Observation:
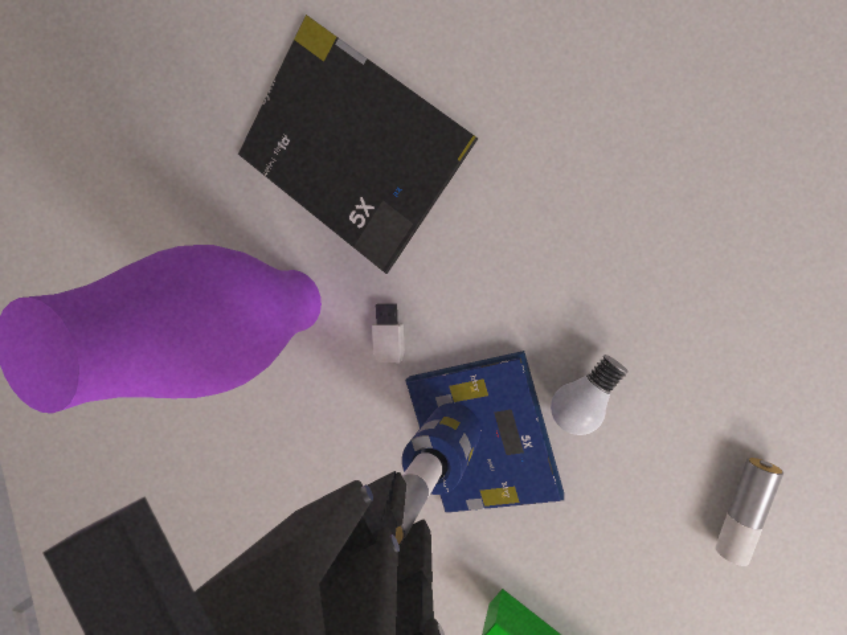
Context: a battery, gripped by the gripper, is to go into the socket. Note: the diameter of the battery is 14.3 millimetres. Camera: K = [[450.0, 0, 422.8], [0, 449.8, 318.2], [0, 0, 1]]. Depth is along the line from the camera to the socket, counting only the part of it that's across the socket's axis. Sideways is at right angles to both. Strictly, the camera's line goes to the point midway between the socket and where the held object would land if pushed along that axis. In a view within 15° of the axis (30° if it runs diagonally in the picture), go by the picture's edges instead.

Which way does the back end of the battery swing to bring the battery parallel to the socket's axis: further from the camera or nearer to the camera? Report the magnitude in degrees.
0.0°
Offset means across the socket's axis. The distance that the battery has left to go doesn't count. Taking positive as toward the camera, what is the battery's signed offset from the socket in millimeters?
-1.4 mm
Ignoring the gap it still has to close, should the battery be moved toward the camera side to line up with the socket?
Yes
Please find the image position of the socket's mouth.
[431, 465]
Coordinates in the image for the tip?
[427, 466]
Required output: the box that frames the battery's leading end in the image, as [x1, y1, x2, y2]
[413, 452, 442, 481]
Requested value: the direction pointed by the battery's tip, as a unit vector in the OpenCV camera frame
[0.31, -0.16, 0.94]
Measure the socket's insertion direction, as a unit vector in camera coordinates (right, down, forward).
[0.31, -0.16, 0.94]
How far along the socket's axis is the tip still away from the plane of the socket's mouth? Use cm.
0.02 cm
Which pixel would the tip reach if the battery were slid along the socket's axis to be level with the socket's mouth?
[427, 466]
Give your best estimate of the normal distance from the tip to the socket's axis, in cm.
0.17 cm
